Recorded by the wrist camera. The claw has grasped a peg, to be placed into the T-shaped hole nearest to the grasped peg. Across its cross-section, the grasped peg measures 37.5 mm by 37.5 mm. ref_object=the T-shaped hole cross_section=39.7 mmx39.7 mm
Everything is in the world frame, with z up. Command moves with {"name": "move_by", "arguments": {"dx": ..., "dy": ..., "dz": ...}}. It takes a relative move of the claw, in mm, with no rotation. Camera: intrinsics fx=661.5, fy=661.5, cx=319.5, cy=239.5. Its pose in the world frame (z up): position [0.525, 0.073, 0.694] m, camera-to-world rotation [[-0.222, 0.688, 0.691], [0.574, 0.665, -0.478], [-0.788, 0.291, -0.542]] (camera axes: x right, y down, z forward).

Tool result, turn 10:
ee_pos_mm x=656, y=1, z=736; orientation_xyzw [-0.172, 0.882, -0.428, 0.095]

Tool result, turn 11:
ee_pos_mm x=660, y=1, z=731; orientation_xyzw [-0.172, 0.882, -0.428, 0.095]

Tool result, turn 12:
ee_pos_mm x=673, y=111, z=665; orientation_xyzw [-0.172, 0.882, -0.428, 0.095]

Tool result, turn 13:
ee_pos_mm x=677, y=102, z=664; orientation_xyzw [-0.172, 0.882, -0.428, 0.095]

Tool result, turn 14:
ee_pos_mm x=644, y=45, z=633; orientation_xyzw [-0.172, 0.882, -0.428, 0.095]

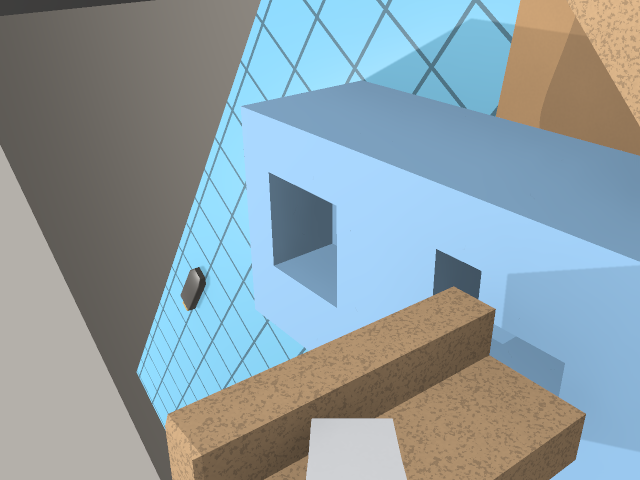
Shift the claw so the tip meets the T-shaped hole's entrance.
{"name": "move_by", "arguments": {"dx": 4, "dy": -12, "dz": -8}}
